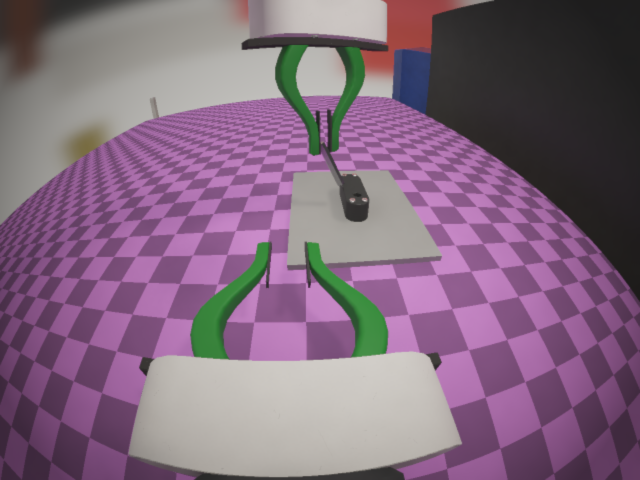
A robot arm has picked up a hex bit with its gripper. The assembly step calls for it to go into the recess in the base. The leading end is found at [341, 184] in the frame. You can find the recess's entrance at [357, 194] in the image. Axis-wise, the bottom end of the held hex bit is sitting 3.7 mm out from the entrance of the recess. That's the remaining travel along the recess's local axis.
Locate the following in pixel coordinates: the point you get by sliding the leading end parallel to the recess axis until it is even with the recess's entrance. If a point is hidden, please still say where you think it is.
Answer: [341, 187]
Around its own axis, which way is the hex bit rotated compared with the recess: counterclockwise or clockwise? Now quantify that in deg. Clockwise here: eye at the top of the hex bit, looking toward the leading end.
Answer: Unclear from this view: probably between 25° clockwise and 32° counterclockwise. I'd look again from closer, or from another side.
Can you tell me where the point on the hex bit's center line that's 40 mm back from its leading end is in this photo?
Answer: [322, 146]
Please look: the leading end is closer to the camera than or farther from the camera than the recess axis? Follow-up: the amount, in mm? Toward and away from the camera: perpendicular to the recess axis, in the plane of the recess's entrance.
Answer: Farther, 11.3 mm
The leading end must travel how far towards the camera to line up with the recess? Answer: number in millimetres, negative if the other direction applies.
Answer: 11.3
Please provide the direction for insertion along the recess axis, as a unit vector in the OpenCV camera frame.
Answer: [0.02, 0.78, 0.62]
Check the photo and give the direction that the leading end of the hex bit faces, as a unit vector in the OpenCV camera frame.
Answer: [0.44, 0.71, 0.55]
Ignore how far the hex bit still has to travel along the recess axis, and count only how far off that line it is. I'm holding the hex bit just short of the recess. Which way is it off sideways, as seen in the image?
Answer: Left.
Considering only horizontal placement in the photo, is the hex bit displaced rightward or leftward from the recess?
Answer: It's displaced leftward.
